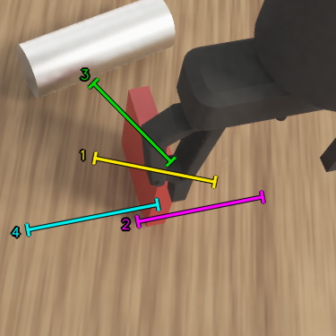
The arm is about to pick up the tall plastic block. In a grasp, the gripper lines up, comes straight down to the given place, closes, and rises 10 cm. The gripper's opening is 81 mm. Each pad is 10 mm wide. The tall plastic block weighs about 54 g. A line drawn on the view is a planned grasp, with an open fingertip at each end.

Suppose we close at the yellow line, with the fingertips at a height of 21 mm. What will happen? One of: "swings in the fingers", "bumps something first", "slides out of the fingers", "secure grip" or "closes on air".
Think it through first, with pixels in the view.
Open fingertips: (94, 158) and (214, 181)
Way in: clear.
The fingers overlap it by 47 mm from their tips.
Width at the pads: 22 mm
Once gripped, the pads press on it head-on.
Weight: about 54 g
Center of mass: (147, 159), 0 mm horizontally from the middle of where it's gripped
The pads can hold that.
Answer: secure grip
